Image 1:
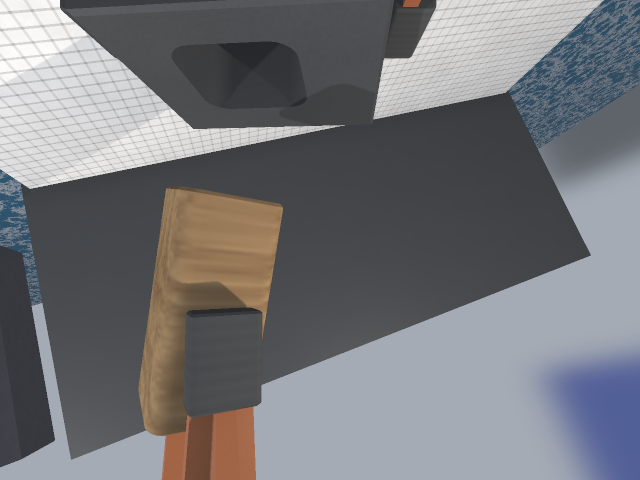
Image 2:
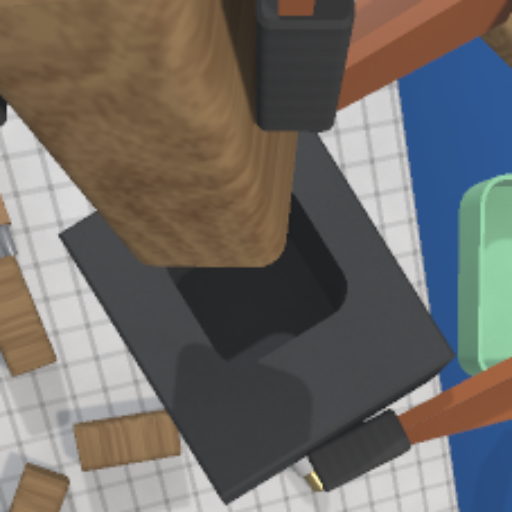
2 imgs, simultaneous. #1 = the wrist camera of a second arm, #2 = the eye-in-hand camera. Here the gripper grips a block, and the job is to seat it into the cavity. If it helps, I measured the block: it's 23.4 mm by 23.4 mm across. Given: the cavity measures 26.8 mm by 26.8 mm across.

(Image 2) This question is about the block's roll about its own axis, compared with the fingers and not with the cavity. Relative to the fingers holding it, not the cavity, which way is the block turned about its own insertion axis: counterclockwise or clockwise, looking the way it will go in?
Clockwise

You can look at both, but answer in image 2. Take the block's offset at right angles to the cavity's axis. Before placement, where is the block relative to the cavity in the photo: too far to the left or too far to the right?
It's too far to the left.

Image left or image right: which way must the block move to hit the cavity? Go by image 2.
Image right

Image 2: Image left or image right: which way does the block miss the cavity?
Image left

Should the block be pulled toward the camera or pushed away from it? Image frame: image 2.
pulled

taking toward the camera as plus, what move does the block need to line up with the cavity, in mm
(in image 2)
+3 mm

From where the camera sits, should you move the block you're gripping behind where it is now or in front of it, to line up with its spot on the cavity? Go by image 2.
In front

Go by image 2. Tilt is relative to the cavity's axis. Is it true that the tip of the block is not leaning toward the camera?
No

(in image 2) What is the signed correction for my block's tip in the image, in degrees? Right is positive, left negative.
-12°

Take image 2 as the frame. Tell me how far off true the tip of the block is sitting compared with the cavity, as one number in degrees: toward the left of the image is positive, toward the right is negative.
-12°
